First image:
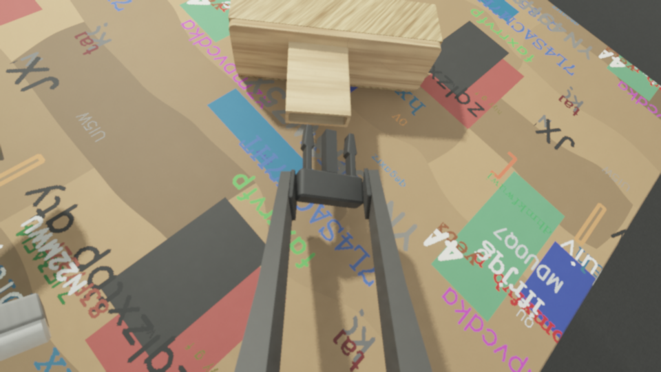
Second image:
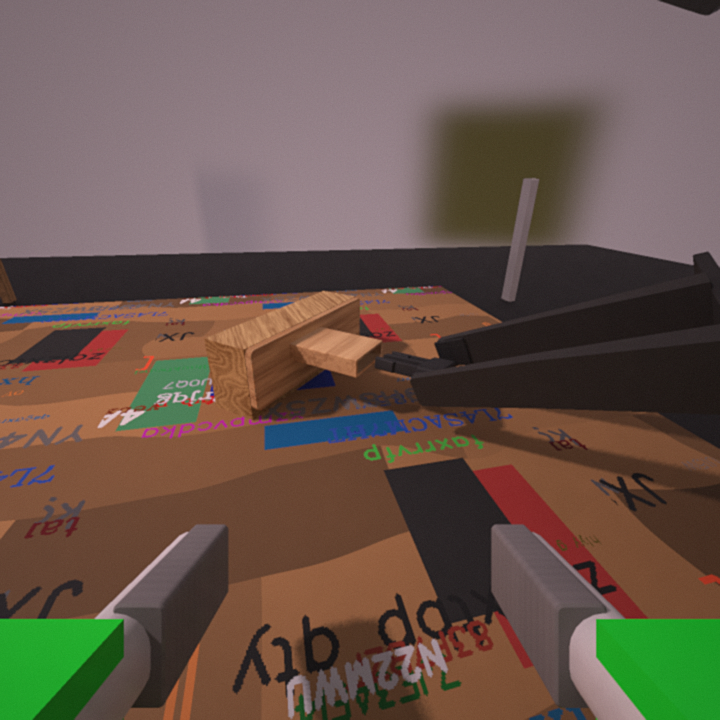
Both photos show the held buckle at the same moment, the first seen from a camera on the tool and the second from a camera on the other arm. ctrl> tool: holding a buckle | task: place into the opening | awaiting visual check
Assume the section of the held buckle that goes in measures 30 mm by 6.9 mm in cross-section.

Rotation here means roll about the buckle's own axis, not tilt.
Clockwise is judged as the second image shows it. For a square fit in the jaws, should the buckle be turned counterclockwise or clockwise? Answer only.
Counterclockwise

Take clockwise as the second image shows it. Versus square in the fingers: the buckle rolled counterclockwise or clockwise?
Clockwise

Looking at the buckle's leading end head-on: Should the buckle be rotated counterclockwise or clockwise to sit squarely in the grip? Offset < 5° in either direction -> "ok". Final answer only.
Clockwise

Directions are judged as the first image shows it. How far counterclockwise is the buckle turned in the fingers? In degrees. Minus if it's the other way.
-22
